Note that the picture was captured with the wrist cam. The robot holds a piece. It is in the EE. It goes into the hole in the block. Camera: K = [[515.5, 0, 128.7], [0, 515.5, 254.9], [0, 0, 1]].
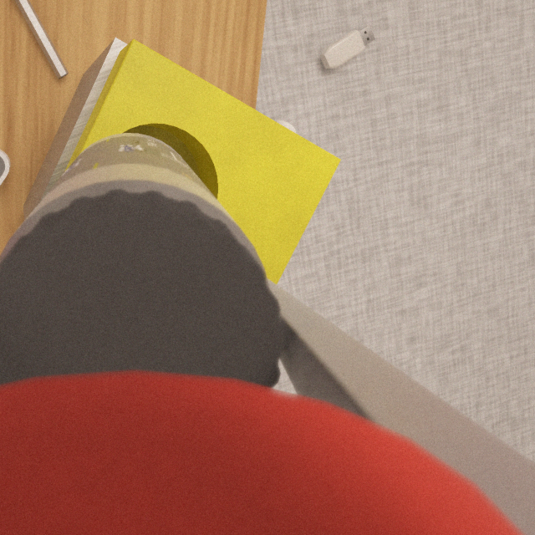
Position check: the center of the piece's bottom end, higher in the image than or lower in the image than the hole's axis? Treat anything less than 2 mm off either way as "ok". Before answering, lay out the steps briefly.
Leading end at (129, 201), hole at (155, 191)
Gap along the axis ≈ 8.4 mm
Pushed straight in, it lands at (125, 199)
Its miss has a component of 7.3 px down in the image
Scale that way ≈ 2.24 px/mm
Offset = 7.3 / 2.24 = 3.3 mm
Answer: lower

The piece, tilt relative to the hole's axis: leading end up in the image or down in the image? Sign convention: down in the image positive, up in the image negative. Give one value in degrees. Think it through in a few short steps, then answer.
Leading end at (129, 201)
50 mm back along its center line: (129, 230)
If it were straight, that would be at (159, 215)
The difference has a component of 14.6 px down in the image
At about 2.94 px/mm, that's 14.6 / 2.94 = 5.0 mm
Its tail end leans asin(5.0 / 50) = 6° that way, so its leading end points up in the image
Answer: -6

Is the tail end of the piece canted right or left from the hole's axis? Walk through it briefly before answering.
Leading end at (129, 201)
50 mm back along its center line: (129, 230)
If it were straight, that would be at (159, 215)
The difference has a component of 29.7 px left
At about 2.88 px/mm, that's 29.7 / 2.88 = 10.3 mm
Its tail end leans asin(10.3 / 50) = 12° that way, so its leading end points right
Answer: left

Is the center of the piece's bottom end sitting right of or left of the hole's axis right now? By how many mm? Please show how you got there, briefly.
Leading end at (129, 201), hole at (155, 191)
Gap along the axis ≈ 8.4 mm
Pushed straight in, it lands at (125, 199)
Its miss has a component of 30.2 px left
Scale that way ≈ 2.17 px/mm
Offset = 30.2 / 2.17 = 13.9 mm
Answer: left, 13.9 mm

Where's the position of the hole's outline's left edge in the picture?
(89, 192)

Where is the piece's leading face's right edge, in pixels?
(191, 202)

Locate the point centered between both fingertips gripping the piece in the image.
(129, 283)

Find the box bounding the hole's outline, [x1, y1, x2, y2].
[89, 123, 217, 256]

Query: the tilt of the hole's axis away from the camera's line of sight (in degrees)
16 deg

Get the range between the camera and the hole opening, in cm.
23.4 cm

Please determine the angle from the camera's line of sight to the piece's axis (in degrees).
11 deg

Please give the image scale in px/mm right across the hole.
2.2

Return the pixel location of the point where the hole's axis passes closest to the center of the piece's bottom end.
(160, 193)

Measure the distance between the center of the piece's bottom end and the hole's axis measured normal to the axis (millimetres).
14.3 mm
